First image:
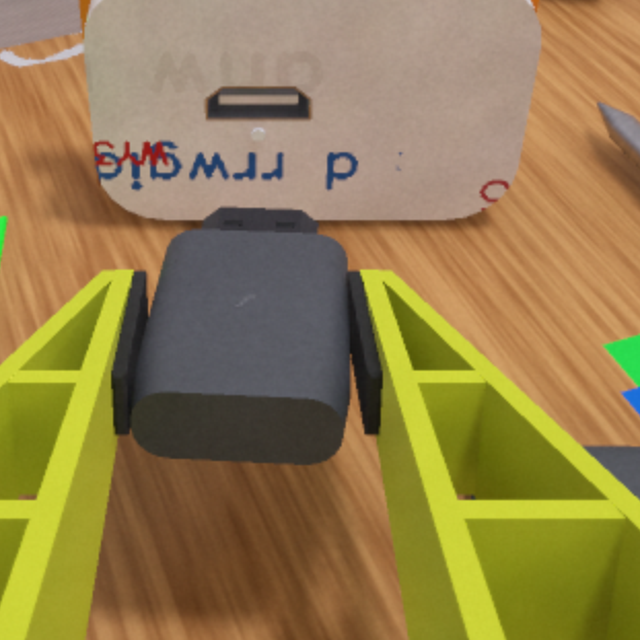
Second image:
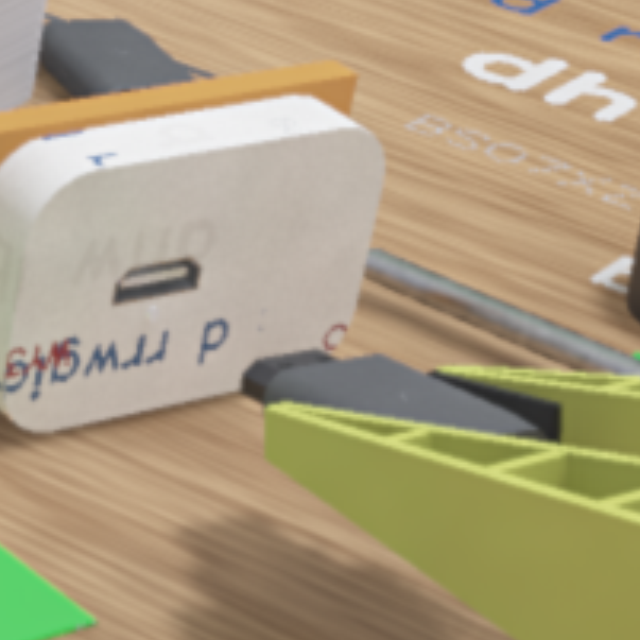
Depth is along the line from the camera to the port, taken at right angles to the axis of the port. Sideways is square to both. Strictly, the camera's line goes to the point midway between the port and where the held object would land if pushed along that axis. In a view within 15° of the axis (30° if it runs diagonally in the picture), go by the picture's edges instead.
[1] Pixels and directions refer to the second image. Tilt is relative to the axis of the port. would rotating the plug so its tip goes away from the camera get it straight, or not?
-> no
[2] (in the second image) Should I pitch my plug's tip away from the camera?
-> No.
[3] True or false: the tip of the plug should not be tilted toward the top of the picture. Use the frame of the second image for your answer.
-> False
